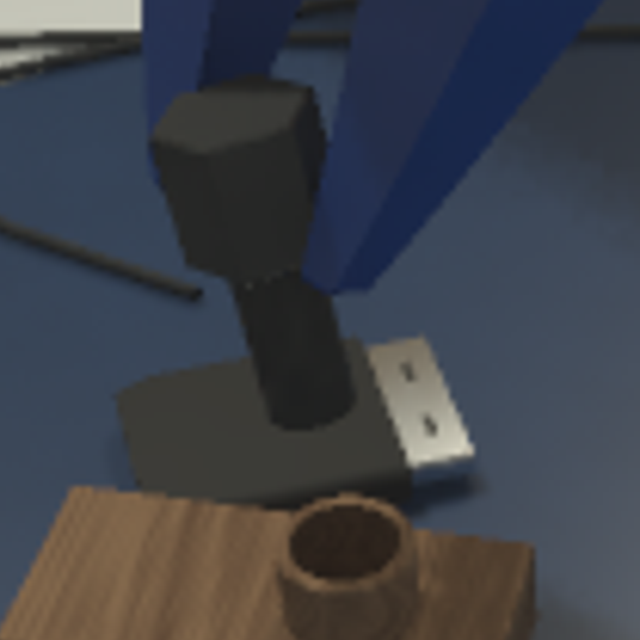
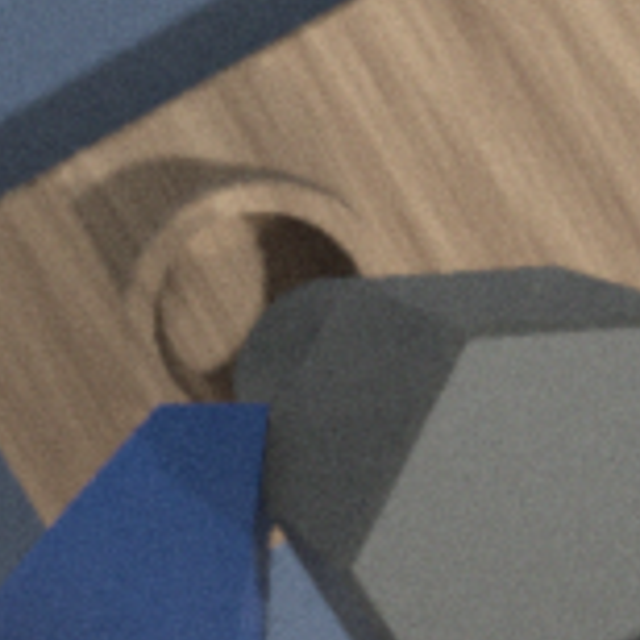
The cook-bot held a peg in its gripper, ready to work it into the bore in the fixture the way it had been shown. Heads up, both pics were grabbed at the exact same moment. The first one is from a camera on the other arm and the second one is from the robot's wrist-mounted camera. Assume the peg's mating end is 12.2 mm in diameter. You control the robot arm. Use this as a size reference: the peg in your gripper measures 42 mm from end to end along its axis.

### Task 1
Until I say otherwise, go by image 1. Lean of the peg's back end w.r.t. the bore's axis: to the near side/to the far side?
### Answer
Far side
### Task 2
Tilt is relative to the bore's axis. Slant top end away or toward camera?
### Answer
toward
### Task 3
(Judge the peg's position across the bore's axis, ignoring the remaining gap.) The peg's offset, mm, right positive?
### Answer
-2.2 mm
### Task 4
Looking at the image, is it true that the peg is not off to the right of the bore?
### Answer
Yes
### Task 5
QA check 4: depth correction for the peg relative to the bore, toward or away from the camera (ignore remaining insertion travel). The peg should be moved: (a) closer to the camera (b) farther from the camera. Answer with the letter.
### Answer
a
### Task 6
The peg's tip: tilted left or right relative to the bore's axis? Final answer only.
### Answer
Right
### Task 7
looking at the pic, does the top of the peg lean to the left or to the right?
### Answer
left
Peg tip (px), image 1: [312, 404]
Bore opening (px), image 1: [344, 542]
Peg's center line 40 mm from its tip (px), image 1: [235, 128]
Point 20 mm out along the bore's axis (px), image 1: [332, 432]
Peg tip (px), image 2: [334, 378]
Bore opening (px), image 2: [263, 320]
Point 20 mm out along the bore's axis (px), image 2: [269, 366]
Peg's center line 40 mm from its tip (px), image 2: [571, 530]
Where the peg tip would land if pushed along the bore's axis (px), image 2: [318, 326]
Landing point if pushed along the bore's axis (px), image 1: [327, 528]
